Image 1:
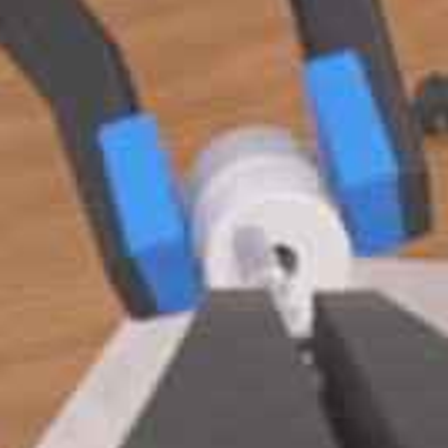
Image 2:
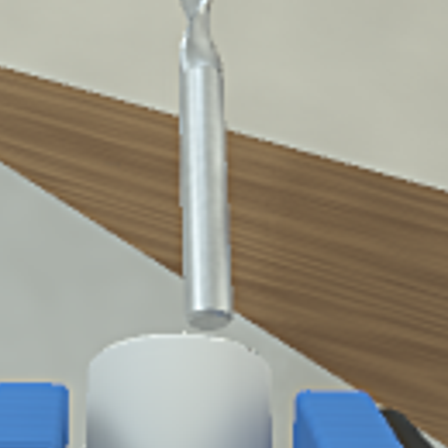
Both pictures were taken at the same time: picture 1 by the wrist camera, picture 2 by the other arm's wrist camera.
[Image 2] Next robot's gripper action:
Shift the held part 2.7 mm left and 3.7 mm to the far side. Then guide it straight in.
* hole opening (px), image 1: (279, 263)
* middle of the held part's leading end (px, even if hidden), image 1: (249, 242)
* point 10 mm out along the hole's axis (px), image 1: (286, 285)
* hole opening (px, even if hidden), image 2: (178, 368)
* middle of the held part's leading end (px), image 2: (208, 323)
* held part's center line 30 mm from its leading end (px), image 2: (199, 31)
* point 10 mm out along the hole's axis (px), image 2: (178, 265)
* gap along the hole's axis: 2.6 mm
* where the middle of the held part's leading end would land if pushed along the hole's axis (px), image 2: (209, 351)
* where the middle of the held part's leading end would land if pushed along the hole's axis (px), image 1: (248, 236)
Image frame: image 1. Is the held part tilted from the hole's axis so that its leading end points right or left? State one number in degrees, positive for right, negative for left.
-0.5
